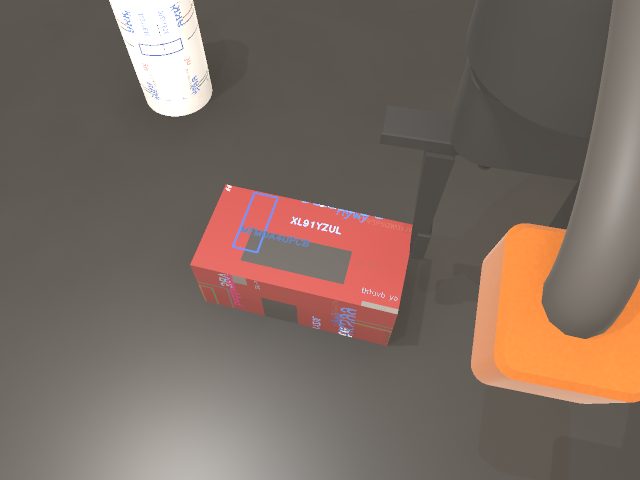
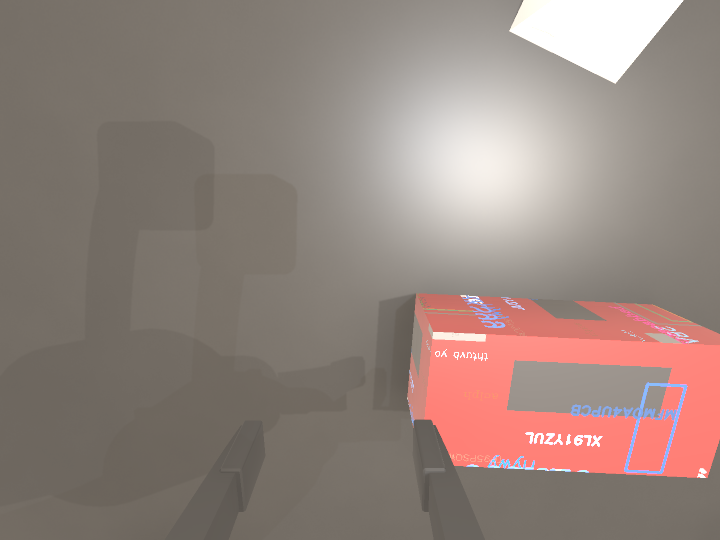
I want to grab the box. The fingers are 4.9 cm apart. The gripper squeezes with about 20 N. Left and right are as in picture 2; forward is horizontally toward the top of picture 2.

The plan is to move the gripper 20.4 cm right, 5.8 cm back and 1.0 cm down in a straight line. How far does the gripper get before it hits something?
All the way
